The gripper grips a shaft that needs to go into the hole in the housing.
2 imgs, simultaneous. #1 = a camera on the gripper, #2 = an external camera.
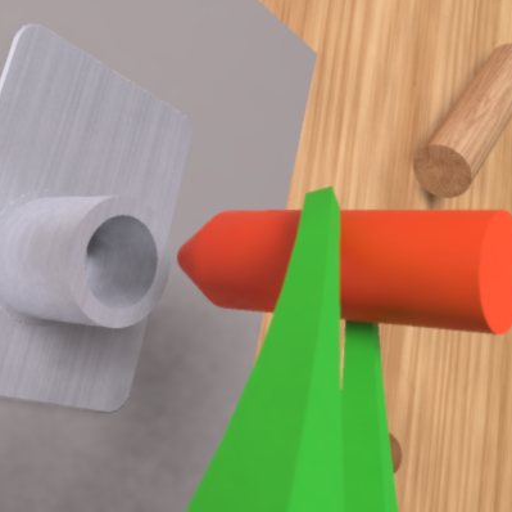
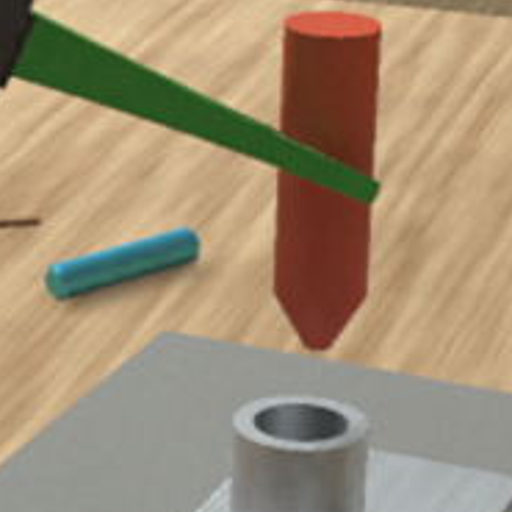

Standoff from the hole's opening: 17.9 mm
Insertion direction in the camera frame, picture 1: [-0.83, 0.01, 0.56]

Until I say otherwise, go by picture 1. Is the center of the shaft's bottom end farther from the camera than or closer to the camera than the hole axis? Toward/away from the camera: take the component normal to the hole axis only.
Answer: Farther

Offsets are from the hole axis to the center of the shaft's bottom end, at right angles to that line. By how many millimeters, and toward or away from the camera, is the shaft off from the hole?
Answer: 2.7 mm away from the camera.
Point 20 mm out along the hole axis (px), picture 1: (185, 265)
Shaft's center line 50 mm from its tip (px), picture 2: (327, 127)
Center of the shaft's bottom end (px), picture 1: (187, 257)
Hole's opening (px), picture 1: (122, 261)

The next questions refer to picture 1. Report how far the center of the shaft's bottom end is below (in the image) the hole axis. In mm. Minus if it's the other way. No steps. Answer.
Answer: -1.8

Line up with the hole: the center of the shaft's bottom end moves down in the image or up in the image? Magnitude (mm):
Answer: Down, 1.8 mm
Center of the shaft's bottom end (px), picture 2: (317, 345)
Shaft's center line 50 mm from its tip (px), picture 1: (384, 266)
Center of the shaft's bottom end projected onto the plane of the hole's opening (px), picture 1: (132, 254)
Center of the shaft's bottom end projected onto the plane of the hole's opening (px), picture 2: (313, 420)
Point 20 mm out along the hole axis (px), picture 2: (304, 338)
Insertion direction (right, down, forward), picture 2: [-0.03, 0.93, 0.37]
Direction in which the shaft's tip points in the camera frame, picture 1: [-0.83, 0.01, 0.56]
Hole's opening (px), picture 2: (301, 422)
